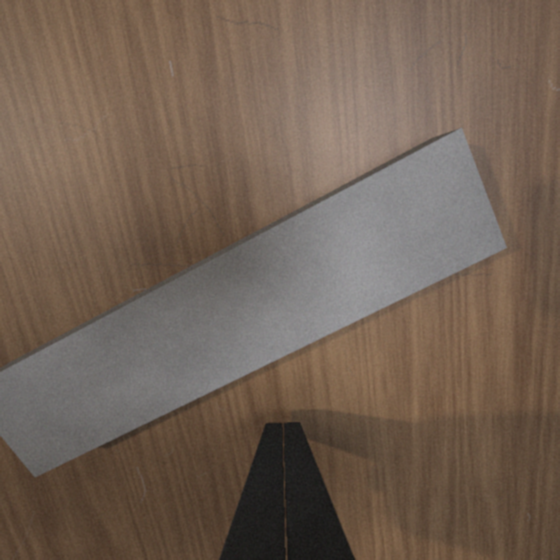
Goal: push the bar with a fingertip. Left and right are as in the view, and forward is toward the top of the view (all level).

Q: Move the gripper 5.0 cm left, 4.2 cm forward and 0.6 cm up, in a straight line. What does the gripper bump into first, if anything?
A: The bar

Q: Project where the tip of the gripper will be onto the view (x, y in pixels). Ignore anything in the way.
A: (118, 325)

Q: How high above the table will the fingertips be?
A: 1.5 cm

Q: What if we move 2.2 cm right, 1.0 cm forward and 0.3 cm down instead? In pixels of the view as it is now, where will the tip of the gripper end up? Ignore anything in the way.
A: (346, 401)
